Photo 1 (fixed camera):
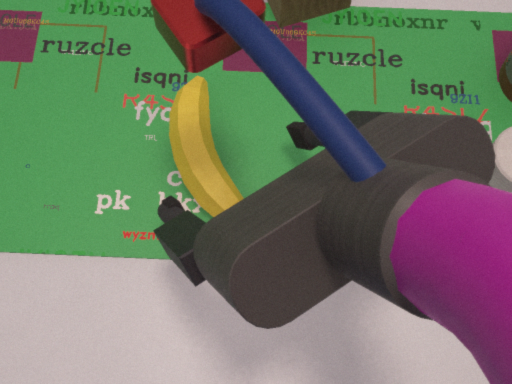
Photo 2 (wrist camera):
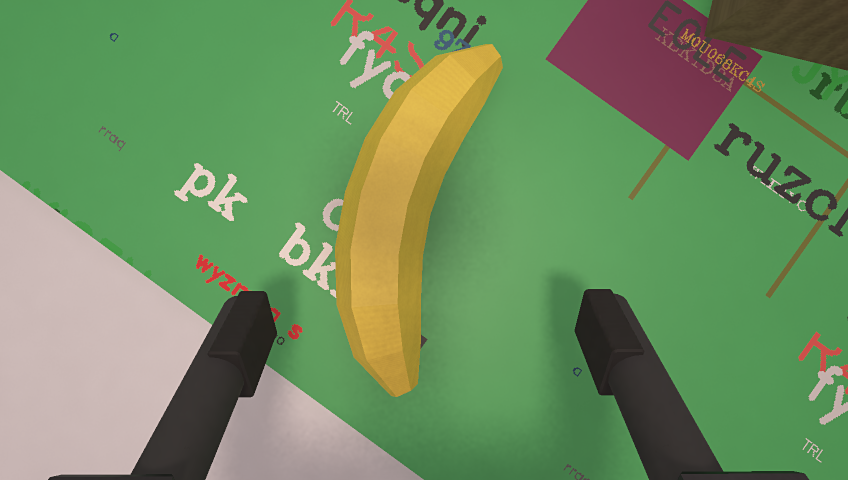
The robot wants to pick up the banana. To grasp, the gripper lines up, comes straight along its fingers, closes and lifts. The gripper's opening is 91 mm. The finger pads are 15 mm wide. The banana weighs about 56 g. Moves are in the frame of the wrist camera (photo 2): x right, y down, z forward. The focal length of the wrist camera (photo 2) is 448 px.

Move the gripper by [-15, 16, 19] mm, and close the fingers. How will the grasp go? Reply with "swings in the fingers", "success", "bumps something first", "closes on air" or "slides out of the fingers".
slides out of the fingers

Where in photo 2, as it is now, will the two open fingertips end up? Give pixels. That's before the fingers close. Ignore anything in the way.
[245, 350] and [514, 348]

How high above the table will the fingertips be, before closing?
14 mm

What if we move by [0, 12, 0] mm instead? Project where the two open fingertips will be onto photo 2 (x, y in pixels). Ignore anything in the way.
[272, 352] and [578, 351]

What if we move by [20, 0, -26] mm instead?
[318, 330] and [698, 328]
